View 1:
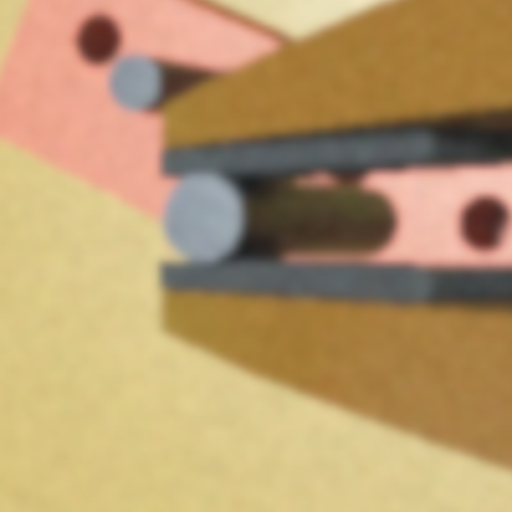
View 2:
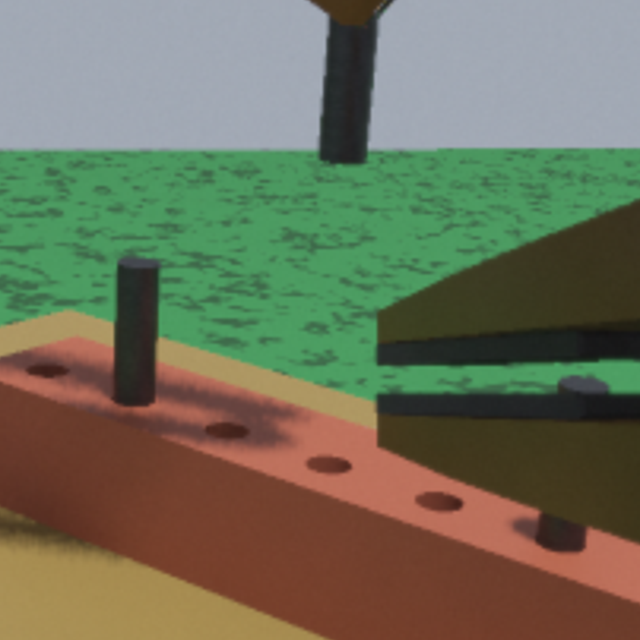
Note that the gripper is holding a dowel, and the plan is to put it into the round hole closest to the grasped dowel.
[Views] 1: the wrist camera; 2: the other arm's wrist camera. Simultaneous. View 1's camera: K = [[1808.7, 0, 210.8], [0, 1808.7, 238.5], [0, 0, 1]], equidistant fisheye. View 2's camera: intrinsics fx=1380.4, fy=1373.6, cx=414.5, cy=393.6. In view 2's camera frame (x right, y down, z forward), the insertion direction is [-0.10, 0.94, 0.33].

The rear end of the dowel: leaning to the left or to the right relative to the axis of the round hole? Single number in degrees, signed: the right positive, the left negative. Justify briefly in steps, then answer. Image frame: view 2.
Tip at x=341, y=160
10 mm back along its center line: x=348, y=80
If it were straight, that would be at x=348, y=80
The difference has a component of 0.0 px to the left
At about 8.07 px/mm, that's 0.0 / 8.07 = 0.0 mm
Its rear end leans asin(0.0 / 10) = 0° that way
Final answer: 0

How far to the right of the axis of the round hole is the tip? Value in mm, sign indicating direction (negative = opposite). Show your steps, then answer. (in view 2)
Tip at x=341, y=160, round hole at x=328, y=464
Gap along the axis ≈ 41.6 mm
Pushed straight in, it lands at x=316, y=462
Its miss has a component of 12.6 px to the left
Scale that way ≈ 7.35 px/mm
Offset = 12.6 / 7.35 = 1.7 mm
Final answer: -1.7

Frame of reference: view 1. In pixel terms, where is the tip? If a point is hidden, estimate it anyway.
x=365, y=221

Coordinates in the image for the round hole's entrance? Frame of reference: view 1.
x=485, y=223

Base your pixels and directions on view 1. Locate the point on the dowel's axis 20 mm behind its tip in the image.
x=272, y=219

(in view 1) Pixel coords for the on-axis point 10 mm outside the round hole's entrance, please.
x=457, y=222

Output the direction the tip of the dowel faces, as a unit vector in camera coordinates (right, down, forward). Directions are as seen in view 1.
[0.43, 0.00, 0.90]

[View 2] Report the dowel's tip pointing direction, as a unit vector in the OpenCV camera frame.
[-0.10, 0.94, 0.33]

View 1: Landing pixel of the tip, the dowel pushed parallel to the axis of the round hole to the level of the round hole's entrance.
x=501, y=225
